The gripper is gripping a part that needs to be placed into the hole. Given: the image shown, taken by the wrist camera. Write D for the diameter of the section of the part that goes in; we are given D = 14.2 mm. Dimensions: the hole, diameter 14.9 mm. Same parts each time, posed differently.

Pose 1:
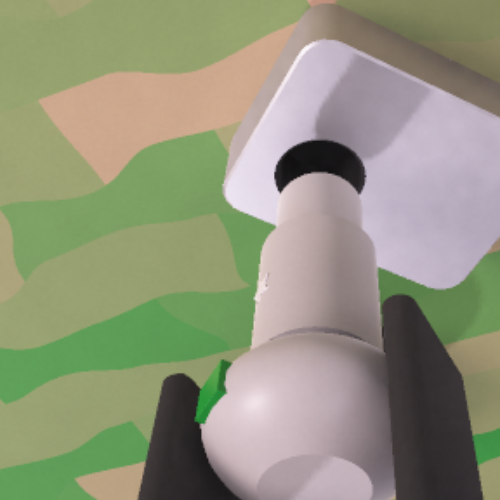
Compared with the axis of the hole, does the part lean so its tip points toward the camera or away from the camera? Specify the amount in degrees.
0 deg

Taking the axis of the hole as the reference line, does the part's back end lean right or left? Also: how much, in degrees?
0 deg

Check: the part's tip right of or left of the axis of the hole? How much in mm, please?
0.0 mm
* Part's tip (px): [319, 204]
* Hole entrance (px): [320, 177]
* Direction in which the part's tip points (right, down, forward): [0.00, -0.51, 0.86]
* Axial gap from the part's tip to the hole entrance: 7.6 mm

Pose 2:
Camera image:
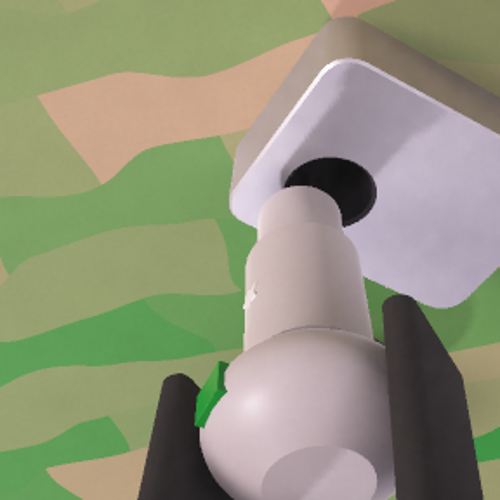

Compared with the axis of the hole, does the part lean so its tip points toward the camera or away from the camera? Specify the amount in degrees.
Away, 6 deg

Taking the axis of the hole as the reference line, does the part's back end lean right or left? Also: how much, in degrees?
Right, 4 deg

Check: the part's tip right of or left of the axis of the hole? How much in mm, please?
Left, 5.2 mm
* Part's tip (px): [299, 218]
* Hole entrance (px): [330, 194]
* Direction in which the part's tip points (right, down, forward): [-0.08, -0.45, 0.89]
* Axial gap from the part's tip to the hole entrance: 3.5 mm

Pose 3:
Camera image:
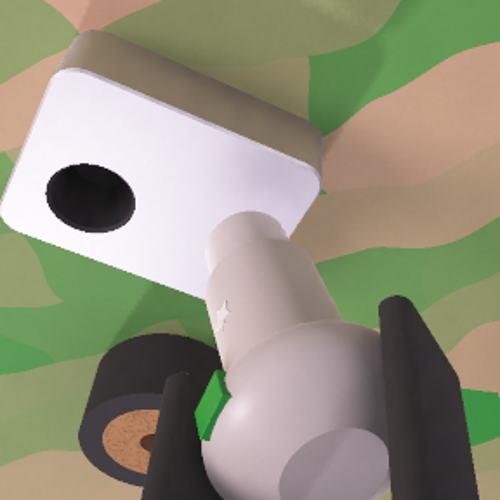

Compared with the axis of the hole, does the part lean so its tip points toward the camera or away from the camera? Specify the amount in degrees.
Away, 15 deg

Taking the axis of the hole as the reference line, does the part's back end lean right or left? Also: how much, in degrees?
Right, 13 deg

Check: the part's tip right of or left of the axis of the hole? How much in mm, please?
Right, 28.2 mm
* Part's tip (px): [245, 245]
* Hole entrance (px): [90, 199]
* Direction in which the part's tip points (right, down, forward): [-0.29, -0.33, 0.90]
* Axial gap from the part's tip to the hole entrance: 10.7 mm

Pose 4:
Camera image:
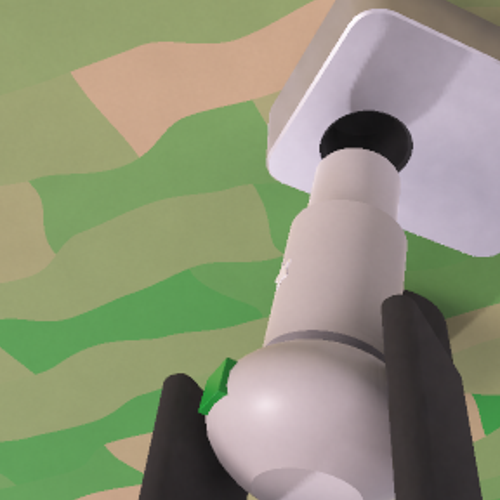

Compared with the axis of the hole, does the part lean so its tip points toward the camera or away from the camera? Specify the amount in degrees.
Toward, 5 deg

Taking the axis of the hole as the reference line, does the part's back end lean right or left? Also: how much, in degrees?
Left, 10 deg

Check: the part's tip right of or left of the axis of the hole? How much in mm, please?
Left, 1.8 mm
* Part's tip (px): [358, 177]
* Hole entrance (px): [366, 148]
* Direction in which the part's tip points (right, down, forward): [0.14, -0.63, 0.76]
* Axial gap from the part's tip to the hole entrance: 8.2 mm

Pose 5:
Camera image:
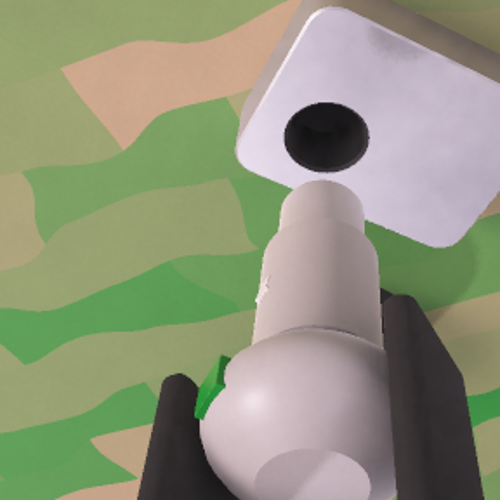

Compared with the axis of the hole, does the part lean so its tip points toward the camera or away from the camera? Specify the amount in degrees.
Away, 3 deg

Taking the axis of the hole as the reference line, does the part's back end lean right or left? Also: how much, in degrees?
Left, 1 deg

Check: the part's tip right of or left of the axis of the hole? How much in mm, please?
Left, 0.6 mm
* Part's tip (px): [322, 212]
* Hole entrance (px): [326, 138]
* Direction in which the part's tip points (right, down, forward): [0.01, -0.47, 0.88]
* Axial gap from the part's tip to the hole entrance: 19.1 mm

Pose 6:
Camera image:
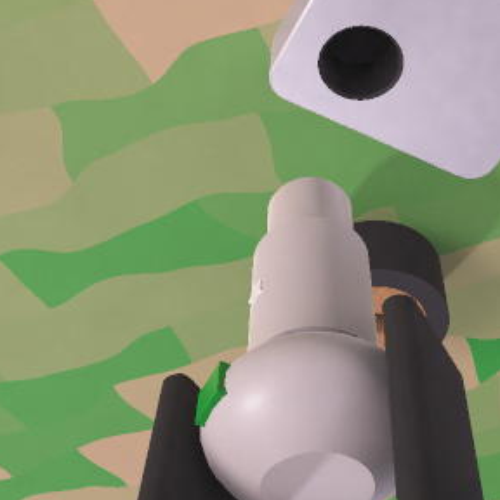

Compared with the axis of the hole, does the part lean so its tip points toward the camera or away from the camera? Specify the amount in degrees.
Away, 2 deg

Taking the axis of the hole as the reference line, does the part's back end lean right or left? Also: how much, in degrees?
Right, 2 deg

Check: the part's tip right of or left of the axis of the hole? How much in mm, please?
Left, 9.7 mm
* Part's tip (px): [309, 209]
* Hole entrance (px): [360, 64]
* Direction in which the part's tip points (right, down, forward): [-0.04, -0.49, 0.87]
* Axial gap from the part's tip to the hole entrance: 26.1 mm

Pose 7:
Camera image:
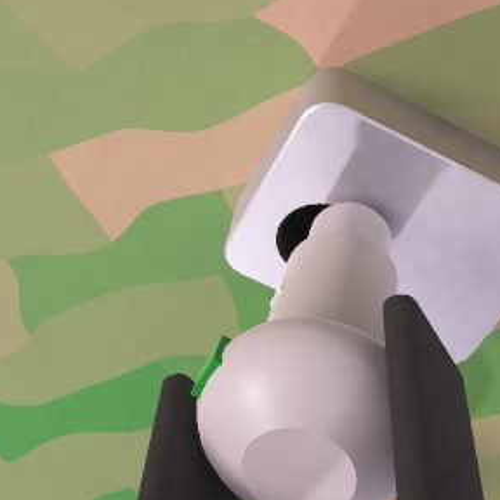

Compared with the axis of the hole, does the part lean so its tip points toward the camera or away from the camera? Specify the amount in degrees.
Away, 5 deg

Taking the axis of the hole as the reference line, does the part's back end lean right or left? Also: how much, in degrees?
Left, 5 deg

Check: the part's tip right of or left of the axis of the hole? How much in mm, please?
Right, 5.0 mm
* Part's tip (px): [351, 237]
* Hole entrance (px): [321, 242]
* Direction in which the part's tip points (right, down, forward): [0.14, -0.35, 0.93]
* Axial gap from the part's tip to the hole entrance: 1.0 mm

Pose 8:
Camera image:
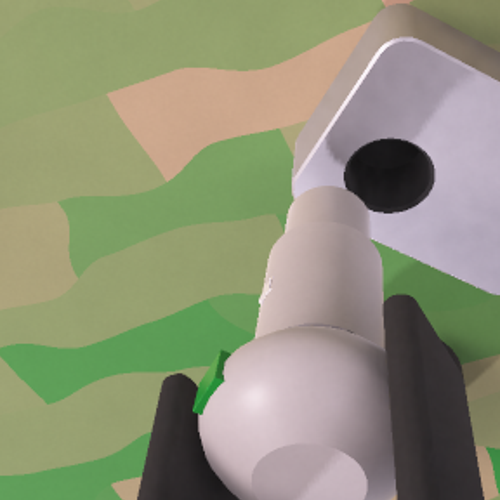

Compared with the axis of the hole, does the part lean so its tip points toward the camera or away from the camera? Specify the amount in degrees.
Away, 3 deg

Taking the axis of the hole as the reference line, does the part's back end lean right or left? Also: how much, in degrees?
Left, 1 deg

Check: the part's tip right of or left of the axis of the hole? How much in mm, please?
Left, 10.8 mm
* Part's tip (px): [328, 218]
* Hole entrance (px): [389, 176]
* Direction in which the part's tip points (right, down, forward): [0.04, -0.44, 0.90]
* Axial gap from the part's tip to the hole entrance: 8.1 mm
